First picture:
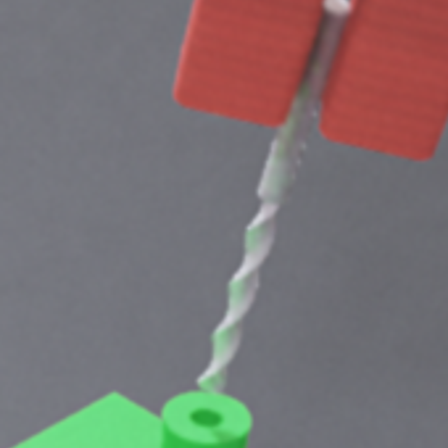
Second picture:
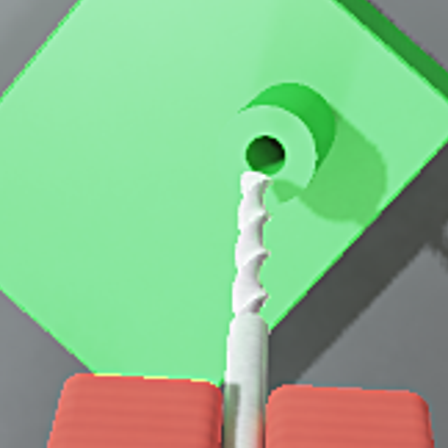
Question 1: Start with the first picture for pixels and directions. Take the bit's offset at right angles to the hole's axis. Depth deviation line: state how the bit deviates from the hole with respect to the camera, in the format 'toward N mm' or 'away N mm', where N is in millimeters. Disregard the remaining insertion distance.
toward 1.3 mm
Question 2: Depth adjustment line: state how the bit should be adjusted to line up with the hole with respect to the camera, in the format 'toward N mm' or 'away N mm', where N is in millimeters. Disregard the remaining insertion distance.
away 1.3 mm
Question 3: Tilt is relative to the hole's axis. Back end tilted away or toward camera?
toward
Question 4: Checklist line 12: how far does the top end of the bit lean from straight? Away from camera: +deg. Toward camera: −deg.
-12°
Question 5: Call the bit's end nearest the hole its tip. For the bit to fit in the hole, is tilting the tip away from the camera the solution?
No
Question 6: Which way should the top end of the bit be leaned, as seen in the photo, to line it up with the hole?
Left
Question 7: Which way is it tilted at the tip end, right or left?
left
